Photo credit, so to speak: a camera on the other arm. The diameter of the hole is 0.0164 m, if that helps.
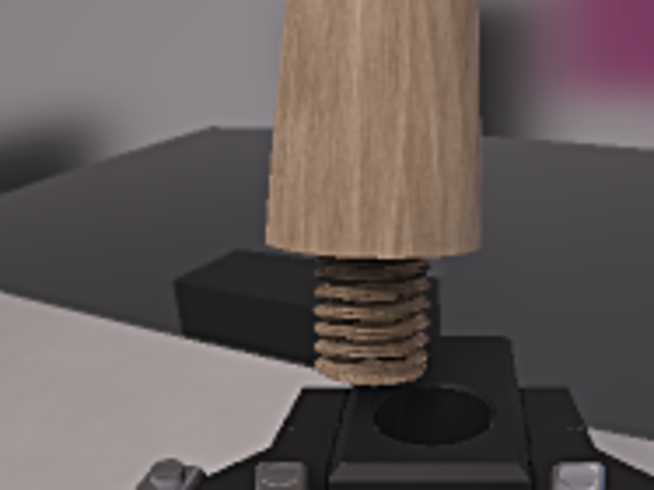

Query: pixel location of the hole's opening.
[433, 411]

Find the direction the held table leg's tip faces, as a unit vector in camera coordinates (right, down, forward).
[-0.04, 0.97, 0.23]

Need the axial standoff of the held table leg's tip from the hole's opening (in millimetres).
4.9 mm

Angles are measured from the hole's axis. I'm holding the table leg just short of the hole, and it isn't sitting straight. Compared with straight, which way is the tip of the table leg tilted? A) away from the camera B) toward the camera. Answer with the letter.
B

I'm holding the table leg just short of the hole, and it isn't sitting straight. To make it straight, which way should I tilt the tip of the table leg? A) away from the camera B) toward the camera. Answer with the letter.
A

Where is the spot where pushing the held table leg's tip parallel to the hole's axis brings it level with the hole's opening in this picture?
[372, 400]

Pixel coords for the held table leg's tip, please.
[371, 369]

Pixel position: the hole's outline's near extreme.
[436, 443]

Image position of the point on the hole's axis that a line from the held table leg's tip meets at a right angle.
[432, 380]

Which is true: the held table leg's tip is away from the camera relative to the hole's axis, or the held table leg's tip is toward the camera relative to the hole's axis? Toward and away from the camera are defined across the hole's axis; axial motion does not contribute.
Away

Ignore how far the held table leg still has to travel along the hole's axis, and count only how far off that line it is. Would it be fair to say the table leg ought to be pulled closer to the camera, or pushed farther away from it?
pulled

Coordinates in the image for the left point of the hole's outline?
[373, 413]
